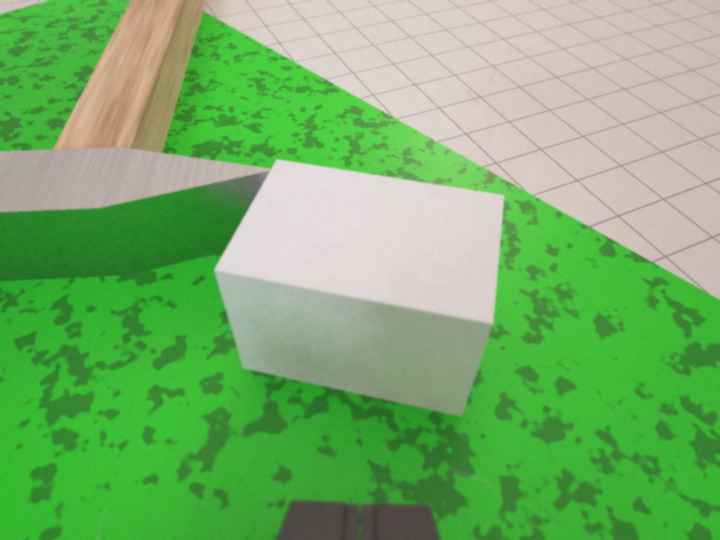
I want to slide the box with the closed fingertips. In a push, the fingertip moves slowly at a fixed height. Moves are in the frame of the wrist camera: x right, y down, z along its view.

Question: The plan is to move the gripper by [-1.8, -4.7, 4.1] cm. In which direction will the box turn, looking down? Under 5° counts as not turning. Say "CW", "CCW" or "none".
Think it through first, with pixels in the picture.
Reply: The push goes from [359, 538] to [286, 262].
In the picture, it goes mostly up.
The center of mass is at [367, 285]. Projected to the push's height, it's at [368, 252].
The push's line passes left of the center of mass.
Pushing up, left of the center of mass, turns it clockwise.
Answer: CW
